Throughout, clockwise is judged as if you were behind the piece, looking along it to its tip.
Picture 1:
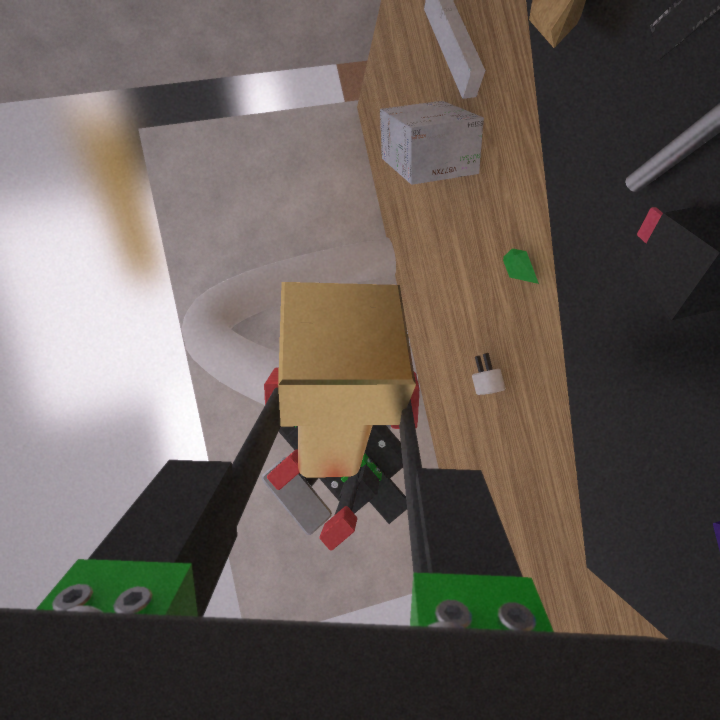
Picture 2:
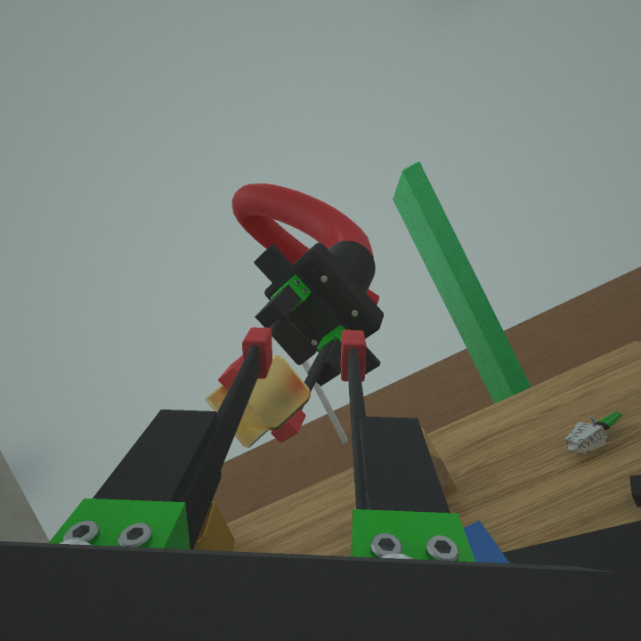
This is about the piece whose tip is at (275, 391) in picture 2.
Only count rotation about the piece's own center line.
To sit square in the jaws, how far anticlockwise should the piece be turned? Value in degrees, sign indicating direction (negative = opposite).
-6
